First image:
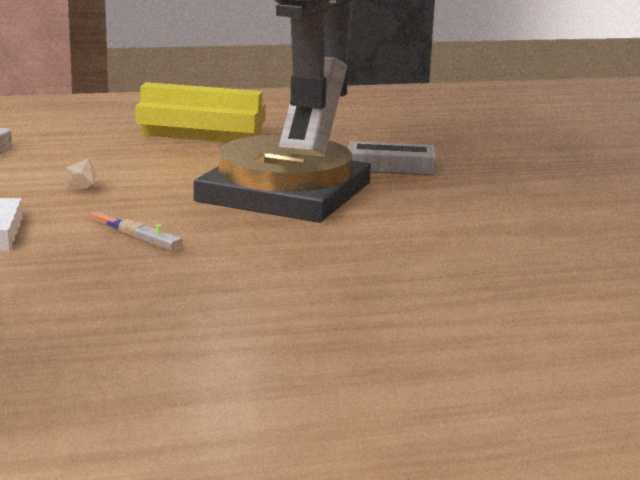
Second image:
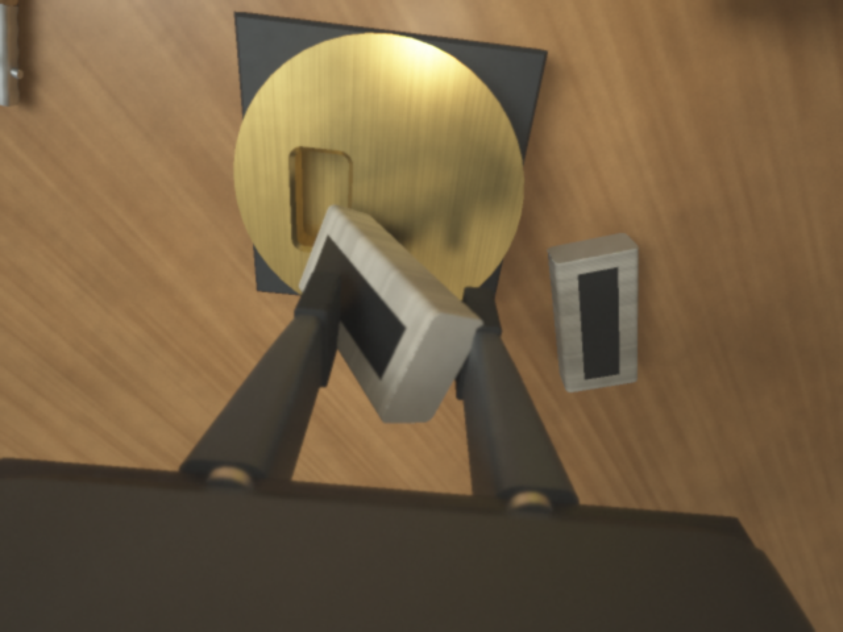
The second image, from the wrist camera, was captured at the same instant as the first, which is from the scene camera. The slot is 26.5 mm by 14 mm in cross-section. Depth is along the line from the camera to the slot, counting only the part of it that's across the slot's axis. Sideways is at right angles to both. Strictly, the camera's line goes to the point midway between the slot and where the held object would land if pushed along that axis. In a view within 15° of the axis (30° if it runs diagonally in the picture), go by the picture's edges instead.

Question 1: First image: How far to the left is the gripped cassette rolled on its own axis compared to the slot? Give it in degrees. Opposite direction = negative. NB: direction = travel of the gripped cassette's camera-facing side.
+21

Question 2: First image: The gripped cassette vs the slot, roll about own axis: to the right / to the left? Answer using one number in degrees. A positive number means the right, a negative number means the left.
-21

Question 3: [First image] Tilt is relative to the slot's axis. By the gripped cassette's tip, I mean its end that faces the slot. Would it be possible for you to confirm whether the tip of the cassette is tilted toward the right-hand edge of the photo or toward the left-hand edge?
It is tilted toward the left-hand edge.

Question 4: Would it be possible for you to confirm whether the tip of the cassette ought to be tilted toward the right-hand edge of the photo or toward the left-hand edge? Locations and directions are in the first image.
It ought to be tilted toward the right-hand edge.

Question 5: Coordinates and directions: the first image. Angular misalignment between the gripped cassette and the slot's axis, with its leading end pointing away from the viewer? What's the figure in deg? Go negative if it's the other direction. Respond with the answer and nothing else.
-27

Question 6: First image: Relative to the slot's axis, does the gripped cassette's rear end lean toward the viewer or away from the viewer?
away

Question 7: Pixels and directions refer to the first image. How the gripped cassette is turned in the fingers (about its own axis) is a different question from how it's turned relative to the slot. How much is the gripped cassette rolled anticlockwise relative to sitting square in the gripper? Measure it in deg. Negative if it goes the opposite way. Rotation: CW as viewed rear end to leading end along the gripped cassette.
-21

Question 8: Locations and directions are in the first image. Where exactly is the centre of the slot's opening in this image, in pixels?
(279, 160)

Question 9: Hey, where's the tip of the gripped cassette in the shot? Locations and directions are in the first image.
(301, 151)

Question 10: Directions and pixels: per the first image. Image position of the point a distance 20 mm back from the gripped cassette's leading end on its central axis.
(310, 117)

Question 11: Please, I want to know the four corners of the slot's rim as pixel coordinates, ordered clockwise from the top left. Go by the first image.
(252, 160), (262, 153), (305, 160), (296, 166)

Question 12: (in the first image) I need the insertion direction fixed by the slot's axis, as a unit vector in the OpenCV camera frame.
[-0.03, 0.93, 0.35]

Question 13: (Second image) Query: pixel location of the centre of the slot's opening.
(321, 204)

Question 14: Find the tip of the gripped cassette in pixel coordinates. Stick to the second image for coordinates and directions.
(335, 252)

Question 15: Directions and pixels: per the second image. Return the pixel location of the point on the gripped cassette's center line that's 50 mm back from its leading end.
(424, 362)

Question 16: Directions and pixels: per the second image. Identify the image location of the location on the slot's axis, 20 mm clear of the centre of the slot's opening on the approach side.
(304, 232)

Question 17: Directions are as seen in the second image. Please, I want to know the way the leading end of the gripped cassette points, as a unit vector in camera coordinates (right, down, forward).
[-0.48, -0.53, 0.70]

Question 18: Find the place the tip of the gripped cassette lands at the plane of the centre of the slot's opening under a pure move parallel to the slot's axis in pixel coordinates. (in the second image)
(338, 245)

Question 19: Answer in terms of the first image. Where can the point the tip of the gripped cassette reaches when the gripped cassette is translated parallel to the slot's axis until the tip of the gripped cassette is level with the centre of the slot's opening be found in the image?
(301, 160)

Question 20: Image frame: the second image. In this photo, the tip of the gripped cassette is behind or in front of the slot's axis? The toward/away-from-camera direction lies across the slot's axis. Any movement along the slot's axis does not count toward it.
behind

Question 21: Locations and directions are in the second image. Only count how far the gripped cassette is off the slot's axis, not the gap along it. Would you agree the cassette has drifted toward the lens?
No
